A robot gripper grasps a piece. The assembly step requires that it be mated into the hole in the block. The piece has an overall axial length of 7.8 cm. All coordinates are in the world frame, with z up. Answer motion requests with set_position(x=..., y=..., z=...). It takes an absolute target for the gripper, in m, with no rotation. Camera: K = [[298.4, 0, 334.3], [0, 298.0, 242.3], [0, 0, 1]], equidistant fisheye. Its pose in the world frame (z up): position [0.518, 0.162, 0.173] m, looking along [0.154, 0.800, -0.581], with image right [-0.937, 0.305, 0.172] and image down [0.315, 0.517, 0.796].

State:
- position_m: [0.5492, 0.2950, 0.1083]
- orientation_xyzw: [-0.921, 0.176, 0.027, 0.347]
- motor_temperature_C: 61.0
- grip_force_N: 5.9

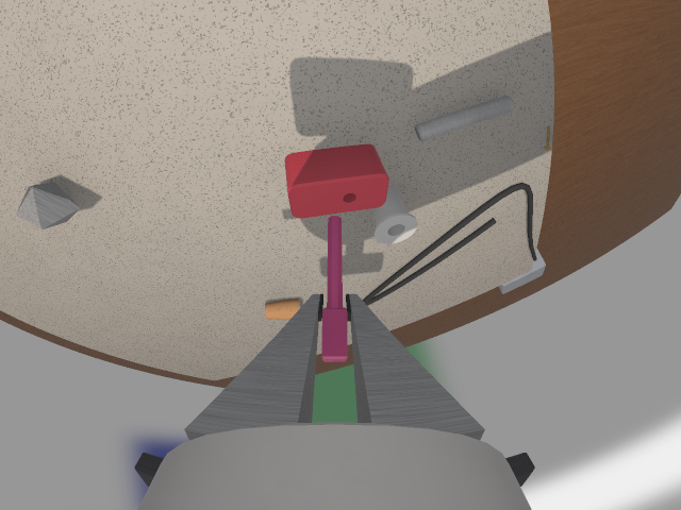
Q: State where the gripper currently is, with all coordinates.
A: [0.5492, 0.2950, 0.1083]
